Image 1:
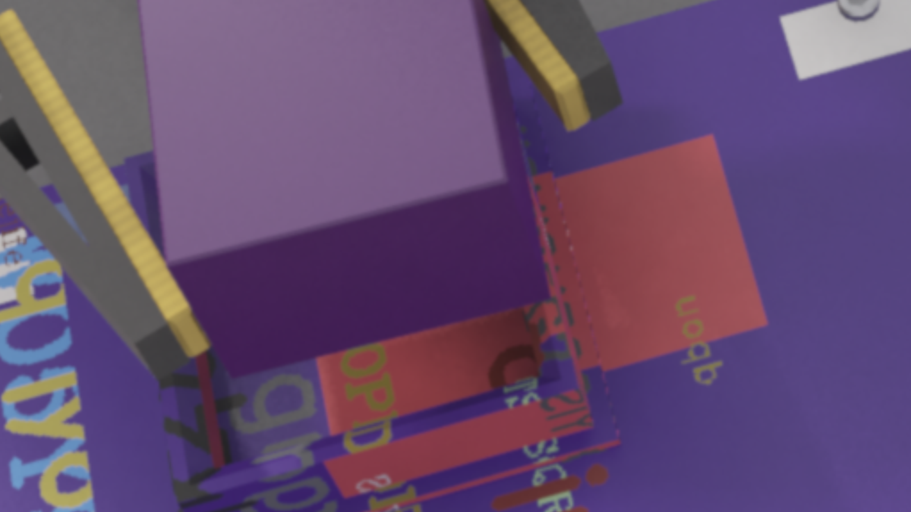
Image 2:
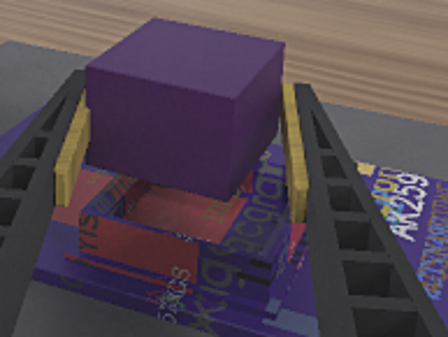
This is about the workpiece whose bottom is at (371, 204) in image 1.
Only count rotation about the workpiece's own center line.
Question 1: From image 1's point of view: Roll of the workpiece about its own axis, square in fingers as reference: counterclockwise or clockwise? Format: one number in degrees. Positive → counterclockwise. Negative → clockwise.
-20
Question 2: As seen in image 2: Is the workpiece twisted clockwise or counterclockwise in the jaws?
clockwise
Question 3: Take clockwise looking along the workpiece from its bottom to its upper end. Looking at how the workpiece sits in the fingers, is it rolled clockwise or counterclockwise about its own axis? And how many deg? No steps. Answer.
counterclockwise, 20°
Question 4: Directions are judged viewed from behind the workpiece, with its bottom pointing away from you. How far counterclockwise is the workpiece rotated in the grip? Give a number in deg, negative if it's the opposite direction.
-20
